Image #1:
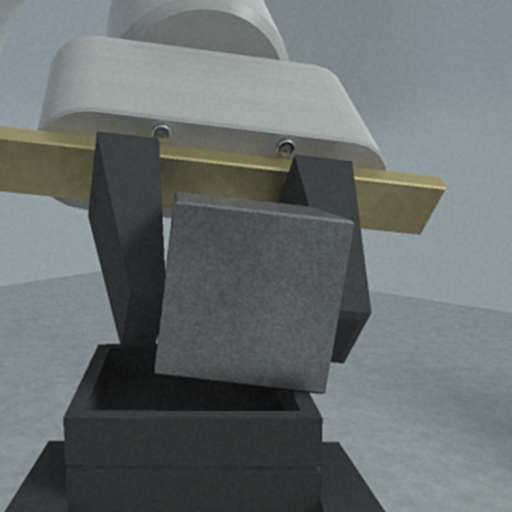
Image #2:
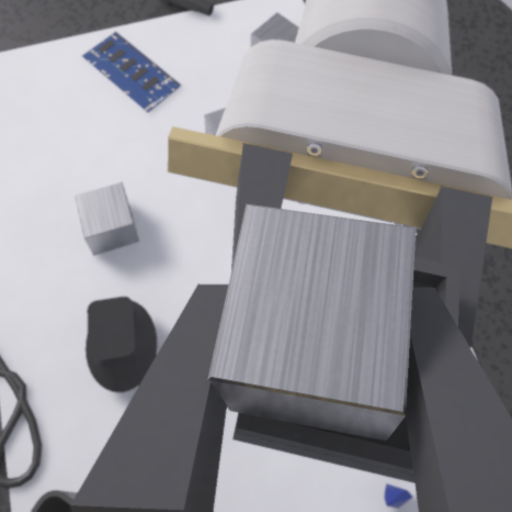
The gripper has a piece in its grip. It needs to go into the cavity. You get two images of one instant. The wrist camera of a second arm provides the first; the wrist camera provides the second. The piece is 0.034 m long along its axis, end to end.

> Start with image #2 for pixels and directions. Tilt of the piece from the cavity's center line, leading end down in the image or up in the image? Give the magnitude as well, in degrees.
Down, 1°
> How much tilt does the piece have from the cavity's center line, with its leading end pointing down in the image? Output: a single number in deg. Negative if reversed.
+1
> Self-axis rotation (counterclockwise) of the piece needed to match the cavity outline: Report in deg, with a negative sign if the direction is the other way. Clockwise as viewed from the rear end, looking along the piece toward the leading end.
-1
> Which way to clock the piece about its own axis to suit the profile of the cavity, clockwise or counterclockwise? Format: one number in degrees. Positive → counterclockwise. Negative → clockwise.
-1
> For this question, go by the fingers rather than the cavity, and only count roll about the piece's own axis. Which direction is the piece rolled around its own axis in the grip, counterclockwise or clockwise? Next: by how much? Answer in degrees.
Clockwise, 8°
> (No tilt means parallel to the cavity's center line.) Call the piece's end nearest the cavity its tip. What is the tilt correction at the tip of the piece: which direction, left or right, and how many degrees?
Left, 8°
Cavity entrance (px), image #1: [190, 374]
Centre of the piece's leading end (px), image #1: [231, 358]
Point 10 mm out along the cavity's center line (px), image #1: [189, 329]
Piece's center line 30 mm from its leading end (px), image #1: [250, 224]
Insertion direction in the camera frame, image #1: [0.03, 0.98, 0.18]
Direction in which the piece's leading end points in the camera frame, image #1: [-0.11, 0.98, 0.18]
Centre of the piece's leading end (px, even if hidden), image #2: [317, 345]
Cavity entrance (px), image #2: [356, 341]
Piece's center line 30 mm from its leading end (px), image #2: [317, 305]
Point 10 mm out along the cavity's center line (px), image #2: [365, 330]
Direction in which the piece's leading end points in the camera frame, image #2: [0.06, 0.55, 0.83]
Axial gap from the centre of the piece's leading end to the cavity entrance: 2 mm
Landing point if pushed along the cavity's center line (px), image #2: [315, 347]
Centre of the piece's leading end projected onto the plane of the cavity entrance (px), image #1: [231, 368]
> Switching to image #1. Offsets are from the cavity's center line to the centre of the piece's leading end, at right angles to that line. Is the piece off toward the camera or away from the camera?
away from the camera
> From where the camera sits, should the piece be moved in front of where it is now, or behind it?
in front
